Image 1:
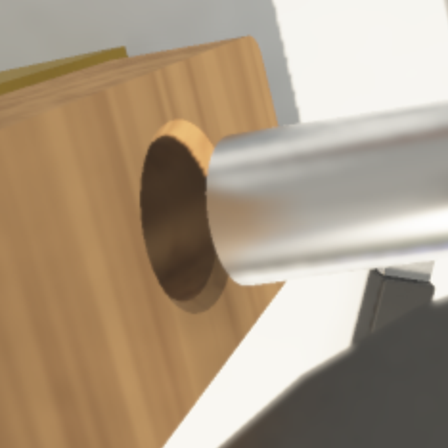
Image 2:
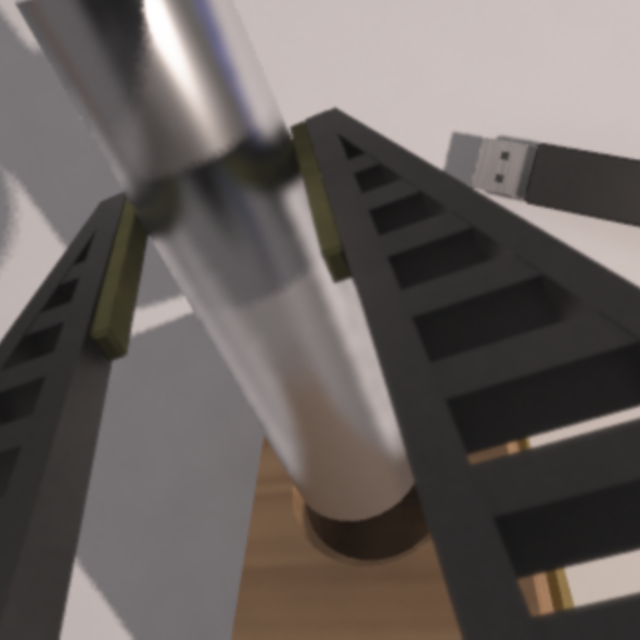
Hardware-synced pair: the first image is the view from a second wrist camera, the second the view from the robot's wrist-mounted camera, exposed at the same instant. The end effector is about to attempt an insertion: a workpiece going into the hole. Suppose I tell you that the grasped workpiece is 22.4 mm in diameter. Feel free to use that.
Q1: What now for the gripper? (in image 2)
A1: It's lined up and straight, so slide it straight in.

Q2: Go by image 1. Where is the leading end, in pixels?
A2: (241, 209)

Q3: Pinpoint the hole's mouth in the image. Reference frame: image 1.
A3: (192, 215)

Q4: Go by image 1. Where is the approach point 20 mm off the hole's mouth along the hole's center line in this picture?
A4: (318, 195)

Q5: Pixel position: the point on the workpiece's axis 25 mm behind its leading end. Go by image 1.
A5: (404, 184)

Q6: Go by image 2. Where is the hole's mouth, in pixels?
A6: (369, 483)

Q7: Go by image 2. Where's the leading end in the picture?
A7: (354, 458)

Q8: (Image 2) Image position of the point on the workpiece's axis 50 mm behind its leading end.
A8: (240, 229)

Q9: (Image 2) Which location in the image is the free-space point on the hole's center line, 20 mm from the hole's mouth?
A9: (332, 409)

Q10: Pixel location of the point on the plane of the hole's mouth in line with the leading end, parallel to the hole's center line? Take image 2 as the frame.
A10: (369, 487)

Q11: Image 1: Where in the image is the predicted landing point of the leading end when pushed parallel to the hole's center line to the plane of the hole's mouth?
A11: (189, 216)

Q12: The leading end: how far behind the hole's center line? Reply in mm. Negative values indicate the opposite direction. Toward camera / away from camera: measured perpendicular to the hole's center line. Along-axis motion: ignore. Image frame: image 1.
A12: -0.7

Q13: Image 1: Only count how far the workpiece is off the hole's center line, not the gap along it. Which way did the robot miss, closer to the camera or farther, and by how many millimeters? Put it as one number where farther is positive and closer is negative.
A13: -0.7 mm

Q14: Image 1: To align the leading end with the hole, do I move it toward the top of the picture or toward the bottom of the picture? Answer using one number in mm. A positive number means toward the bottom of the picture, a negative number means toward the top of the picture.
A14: -0.2

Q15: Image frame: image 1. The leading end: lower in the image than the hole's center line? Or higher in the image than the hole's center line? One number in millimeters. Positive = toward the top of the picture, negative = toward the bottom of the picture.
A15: -0.2
